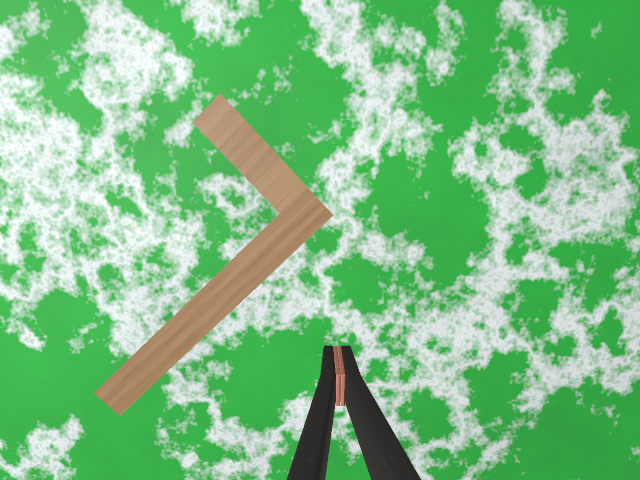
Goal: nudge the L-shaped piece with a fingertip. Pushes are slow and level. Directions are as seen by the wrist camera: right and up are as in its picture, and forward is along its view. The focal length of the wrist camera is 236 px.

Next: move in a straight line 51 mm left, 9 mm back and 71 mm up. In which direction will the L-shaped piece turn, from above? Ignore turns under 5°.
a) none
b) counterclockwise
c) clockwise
b

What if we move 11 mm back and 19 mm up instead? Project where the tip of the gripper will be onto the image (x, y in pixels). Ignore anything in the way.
(338, 333)

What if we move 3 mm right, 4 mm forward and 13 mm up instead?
(342, 334)

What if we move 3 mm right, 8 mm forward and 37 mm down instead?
(340, 412)
